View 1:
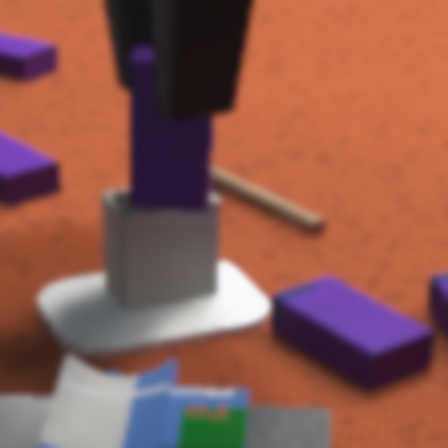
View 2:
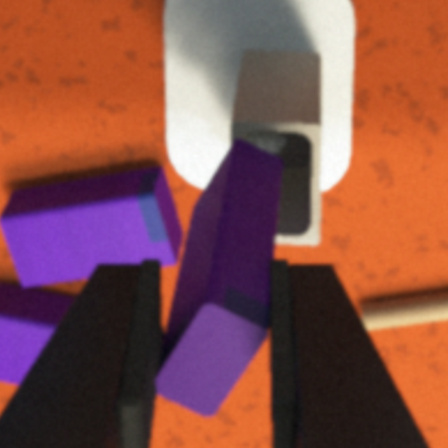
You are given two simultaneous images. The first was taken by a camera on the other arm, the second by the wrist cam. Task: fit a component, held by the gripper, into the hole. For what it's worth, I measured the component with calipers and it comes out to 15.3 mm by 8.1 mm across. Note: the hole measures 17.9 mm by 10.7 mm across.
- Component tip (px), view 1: (169, 201)
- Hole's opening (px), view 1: (160, 196)
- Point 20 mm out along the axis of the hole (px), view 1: (159, 97)
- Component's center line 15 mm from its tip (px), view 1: (172, 127)
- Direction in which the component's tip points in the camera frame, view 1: [-0.01, 0.86, 0.52]
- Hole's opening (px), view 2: (275, 184)
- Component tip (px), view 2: (237, 186)
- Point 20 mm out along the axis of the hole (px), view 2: (267, 292)
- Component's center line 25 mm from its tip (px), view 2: (213, 333)
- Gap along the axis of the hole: 1 mm
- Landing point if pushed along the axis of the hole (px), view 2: (237, 181)
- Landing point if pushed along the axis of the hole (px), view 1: (169, 206)
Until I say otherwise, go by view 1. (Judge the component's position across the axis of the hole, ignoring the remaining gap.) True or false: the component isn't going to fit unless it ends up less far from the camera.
False
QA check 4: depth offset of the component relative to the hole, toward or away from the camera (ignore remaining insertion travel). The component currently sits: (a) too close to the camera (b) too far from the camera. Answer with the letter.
a
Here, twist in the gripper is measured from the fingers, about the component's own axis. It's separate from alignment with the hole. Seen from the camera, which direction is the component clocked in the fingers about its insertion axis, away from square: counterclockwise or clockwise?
clockwise
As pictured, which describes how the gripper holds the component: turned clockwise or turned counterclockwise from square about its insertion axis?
It's held turned clockwise from square.
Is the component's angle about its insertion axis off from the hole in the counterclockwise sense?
No.
